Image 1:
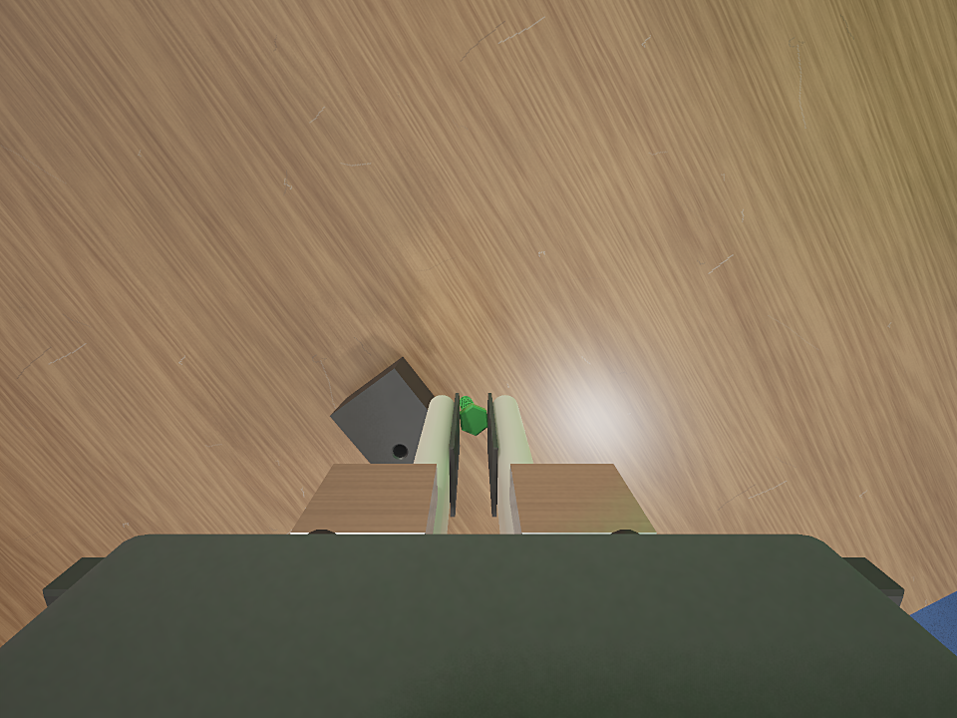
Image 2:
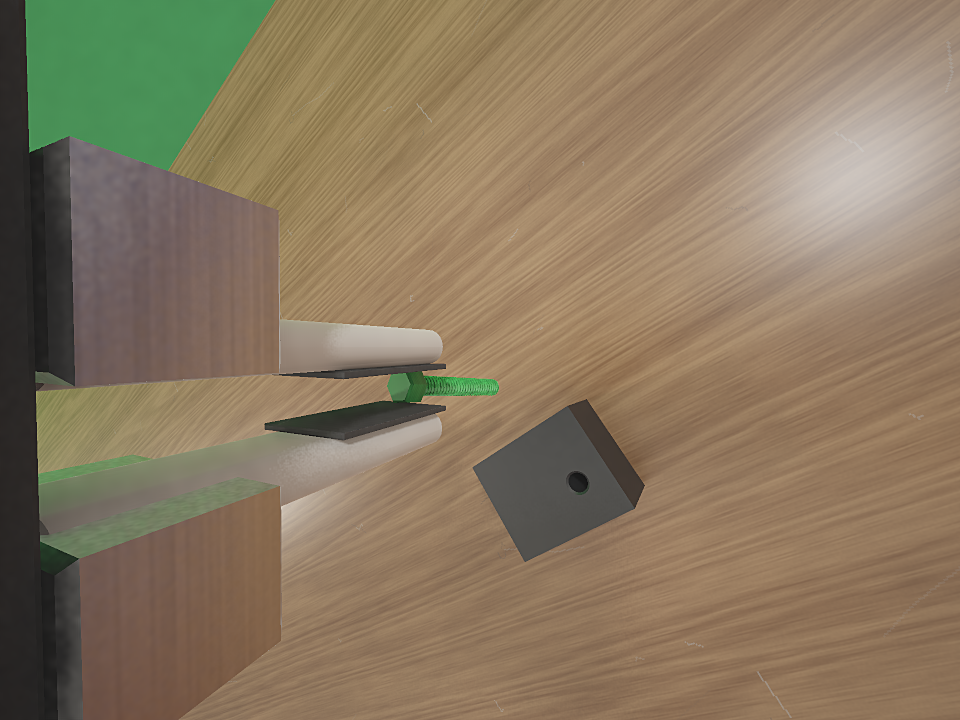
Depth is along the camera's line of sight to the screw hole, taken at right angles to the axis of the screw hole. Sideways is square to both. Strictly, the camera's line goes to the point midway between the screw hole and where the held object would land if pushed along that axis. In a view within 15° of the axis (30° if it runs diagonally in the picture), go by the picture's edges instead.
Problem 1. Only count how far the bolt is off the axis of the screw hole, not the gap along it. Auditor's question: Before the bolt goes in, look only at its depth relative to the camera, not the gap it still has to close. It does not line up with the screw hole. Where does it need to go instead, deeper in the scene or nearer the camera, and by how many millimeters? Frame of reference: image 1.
Deeper in the scene, 28 mm
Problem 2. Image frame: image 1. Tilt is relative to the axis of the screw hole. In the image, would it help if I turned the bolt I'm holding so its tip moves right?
Yes
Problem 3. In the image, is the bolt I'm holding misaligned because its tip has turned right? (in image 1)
No
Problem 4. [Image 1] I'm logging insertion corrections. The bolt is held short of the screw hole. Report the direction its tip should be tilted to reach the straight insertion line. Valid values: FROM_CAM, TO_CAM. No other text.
TO_CAM
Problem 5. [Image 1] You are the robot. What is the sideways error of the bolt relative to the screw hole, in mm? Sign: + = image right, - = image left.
+21 mm
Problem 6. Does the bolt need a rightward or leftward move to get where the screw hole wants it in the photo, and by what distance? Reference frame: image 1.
Leftward, 21 mm
